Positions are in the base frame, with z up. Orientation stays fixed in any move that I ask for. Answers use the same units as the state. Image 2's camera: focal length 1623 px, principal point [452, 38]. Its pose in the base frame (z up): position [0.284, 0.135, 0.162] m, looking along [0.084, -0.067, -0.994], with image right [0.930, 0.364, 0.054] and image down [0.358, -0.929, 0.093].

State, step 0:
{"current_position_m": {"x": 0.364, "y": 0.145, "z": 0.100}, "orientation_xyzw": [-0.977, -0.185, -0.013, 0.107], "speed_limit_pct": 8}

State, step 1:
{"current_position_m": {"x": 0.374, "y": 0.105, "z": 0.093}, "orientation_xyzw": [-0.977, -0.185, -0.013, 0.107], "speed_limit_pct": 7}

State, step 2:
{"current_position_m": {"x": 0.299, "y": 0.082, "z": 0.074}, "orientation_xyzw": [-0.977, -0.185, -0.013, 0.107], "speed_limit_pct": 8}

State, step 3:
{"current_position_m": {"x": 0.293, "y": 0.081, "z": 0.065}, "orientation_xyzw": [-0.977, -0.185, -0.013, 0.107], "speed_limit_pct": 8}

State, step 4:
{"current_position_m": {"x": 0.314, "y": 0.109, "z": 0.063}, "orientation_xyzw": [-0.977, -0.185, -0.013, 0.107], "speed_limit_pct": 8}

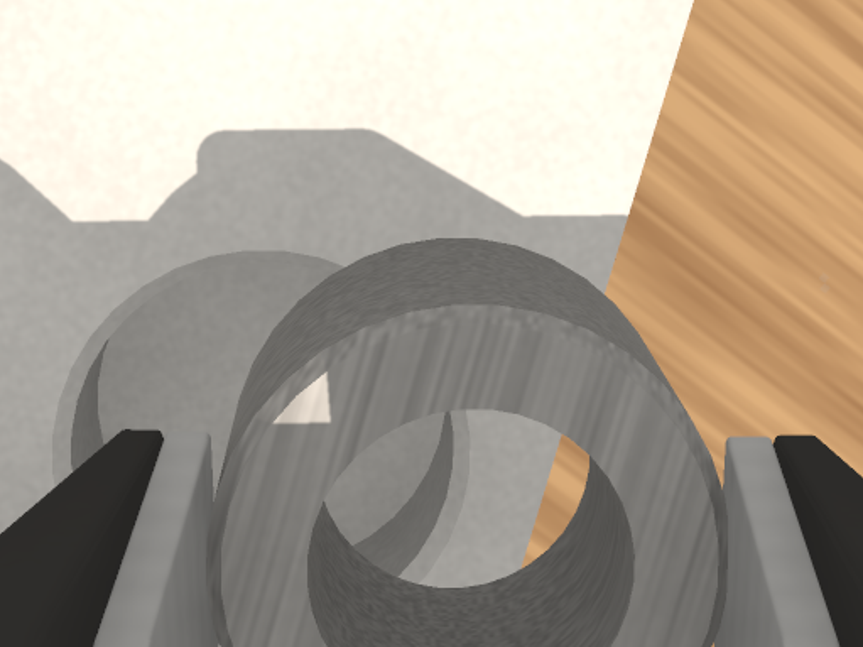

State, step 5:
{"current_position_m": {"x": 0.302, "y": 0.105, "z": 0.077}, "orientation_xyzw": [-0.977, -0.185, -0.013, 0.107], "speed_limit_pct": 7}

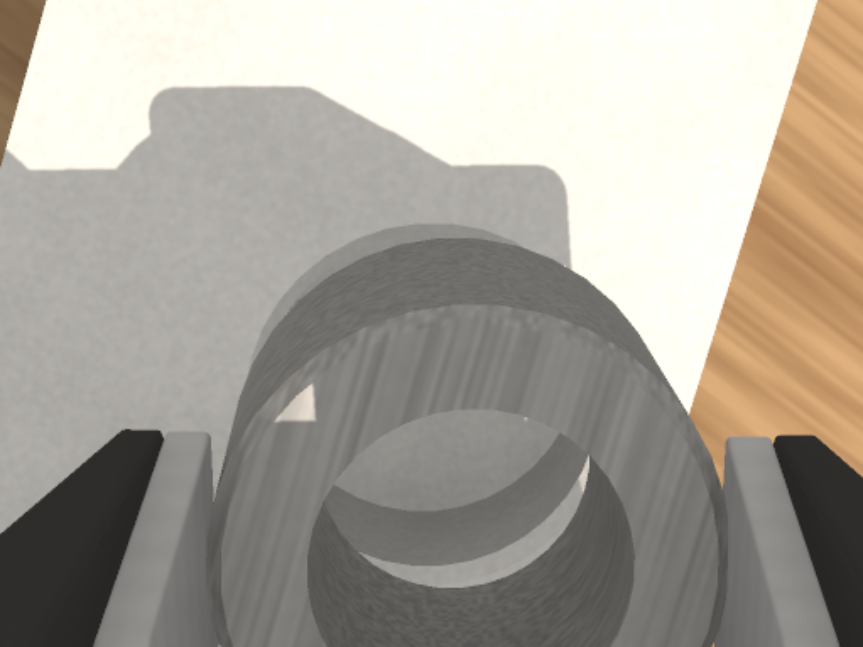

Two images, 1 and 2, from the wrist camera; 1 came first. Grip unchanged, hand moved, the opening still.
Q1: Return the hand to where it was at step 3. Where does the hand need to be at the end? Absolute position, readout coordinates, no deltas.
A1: {"x": 0.293, "y": 0.081, "z": 0.065}
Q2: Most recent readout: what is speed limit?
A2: 7%
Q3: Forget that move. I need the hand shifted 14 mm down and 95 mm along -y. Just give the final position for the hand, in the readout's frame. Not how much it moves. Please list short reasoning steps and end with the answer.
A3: Now at {"x": 0.302, "y": 0.105, "z": 0.077}
Move by {"x": 0.000, "y": -0.095, "z": -0.014}
x: 0.302 + 0.000 = 0.302
y: 0.105 - 0.095 = 0.010
z: 0.077 - 0.014 = 0.063
Answer: {"x": 0.302, "y": 0.010, "z": 0.063}
